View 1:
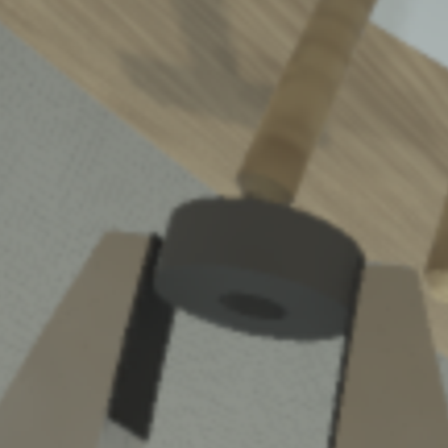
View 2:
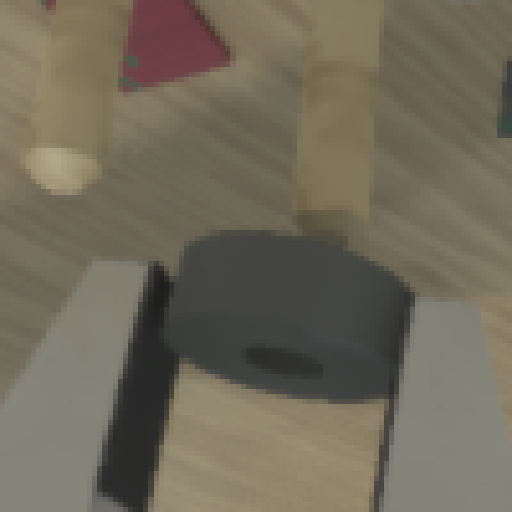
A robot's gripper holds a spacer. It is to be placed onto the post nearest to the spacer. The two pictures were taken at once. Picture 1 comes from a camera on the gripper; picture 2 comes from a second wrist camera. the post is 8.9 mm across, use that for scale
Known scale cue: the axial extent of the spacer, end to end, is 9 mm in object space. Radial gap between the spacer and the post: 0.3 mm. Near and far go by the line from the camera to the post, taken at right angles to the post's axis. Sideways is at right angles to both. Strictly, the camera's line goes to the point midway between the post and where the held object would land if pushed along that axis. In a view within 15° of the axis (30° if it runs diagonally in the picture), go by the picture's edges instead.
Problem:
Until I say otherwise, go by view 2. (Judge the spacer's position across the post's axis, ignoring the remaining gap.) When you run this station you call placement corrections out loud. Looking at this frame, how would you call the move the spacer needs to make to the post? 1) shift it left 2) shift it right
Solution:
2
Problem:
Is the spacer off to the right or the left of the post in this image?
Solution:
The left
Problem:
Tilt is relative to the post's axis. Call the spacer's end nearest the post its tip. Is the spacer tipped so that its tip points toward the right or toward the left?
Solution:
Its tip points toward the right.
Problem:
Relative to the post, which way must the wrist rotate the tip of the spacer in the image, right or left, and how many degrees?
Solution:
Left, 8 degrees
